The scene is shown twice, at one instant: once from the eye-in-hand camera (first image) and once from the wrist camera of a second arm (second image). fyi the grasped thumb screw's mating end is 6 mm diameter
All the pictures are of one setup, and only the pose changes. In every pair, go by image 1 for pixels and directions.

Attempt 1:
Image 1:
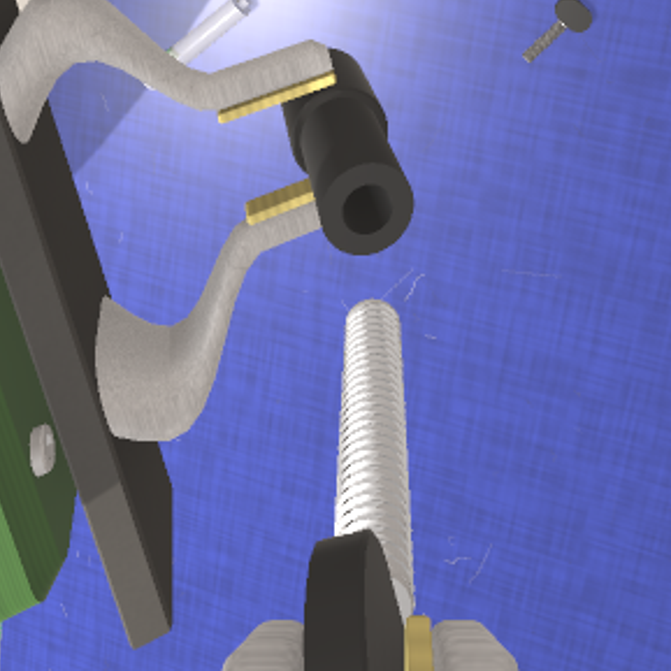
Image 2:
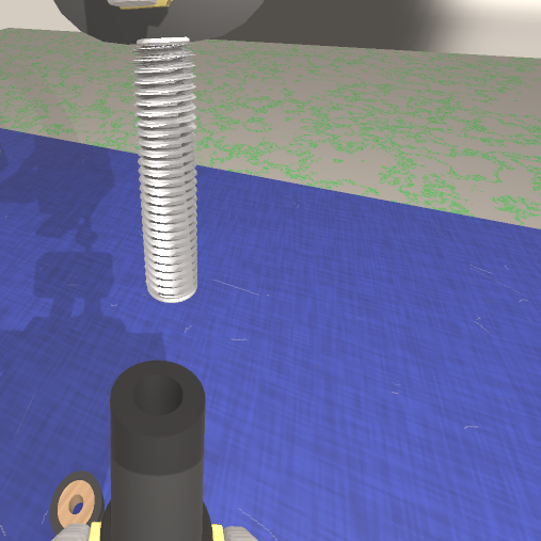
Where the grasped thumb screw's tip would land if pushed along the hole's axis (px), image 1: [344, 230]

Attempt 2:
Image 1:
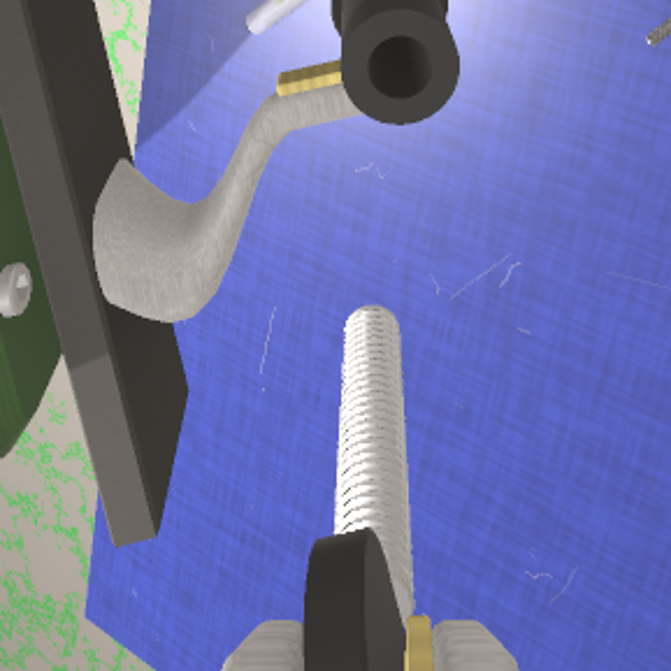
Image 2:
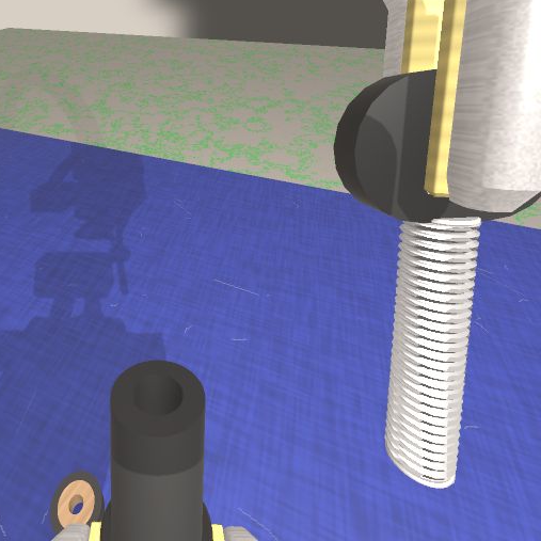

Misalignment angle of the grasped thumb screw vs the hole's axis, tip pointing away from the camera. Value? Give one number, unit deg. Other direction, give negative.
2
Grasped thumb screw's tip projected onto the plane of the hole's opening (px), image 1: [372, 327]

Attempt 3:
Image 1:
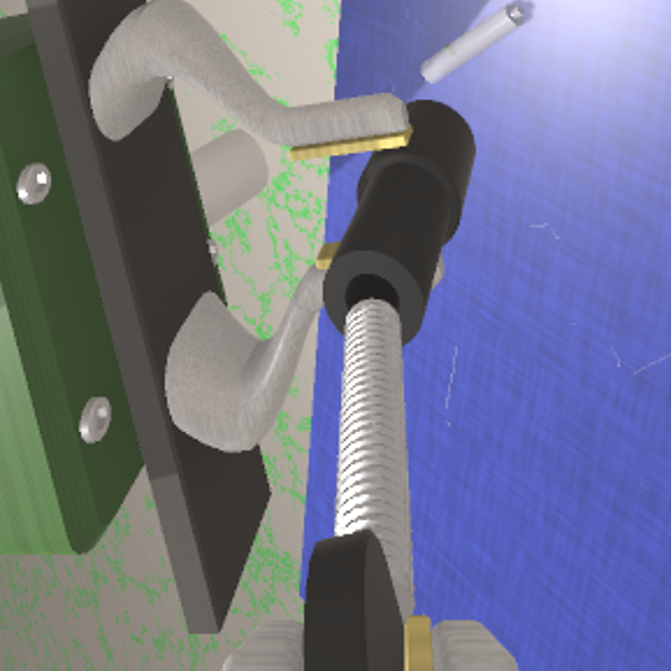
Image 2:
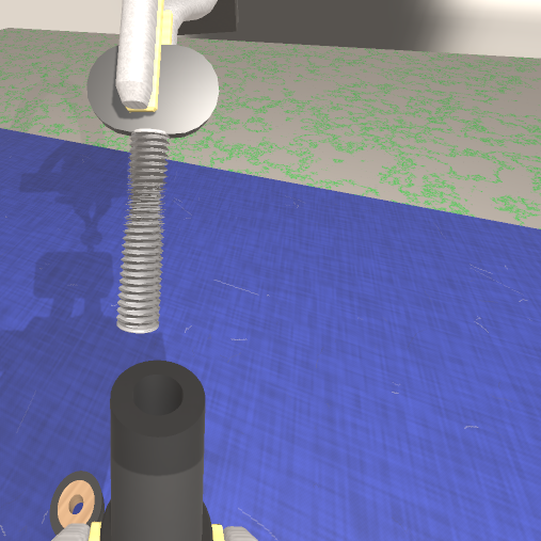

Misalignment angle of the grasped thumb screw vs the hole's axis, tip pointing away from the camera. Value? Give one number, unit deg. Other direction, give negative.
5
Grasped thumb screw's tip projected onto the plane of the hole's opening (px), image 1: [389, 276]

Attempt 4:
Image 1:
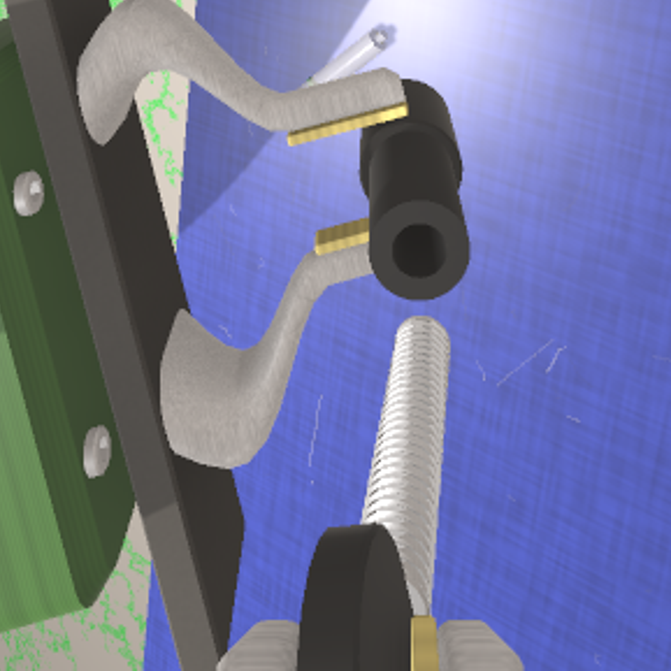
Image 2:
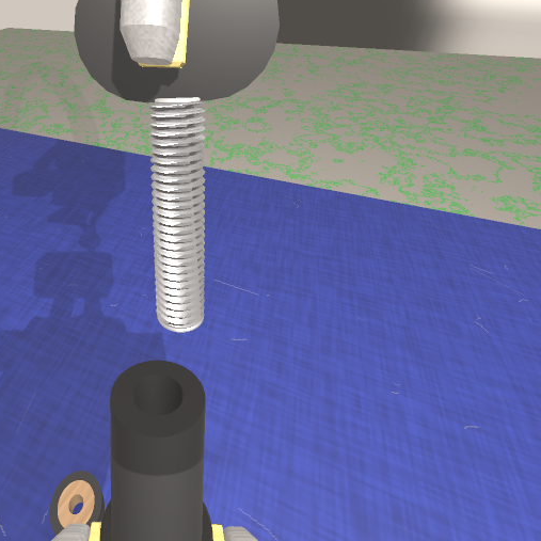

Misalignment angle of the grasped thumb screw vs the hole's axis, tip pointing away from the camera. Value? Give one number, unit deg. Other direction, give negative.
1
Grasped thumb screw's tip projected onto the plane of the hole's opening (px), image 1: [416, 274]
